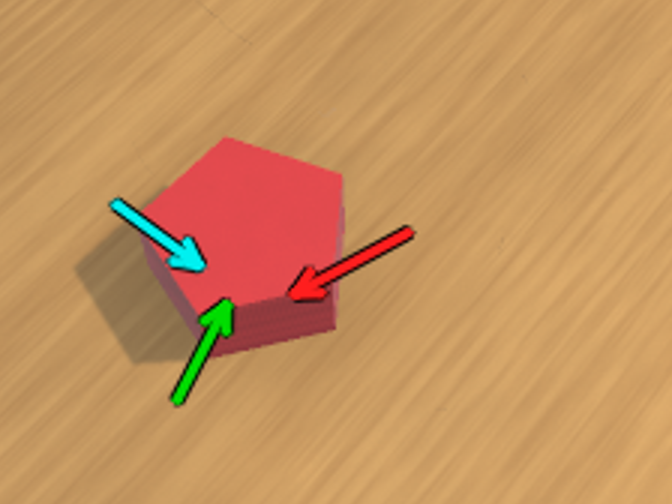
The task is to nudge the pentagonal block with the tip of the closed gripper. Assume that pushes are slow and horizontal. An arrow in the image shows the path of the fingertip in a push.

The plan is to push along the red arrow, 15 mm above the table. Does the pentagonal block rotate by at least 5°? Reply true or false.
true
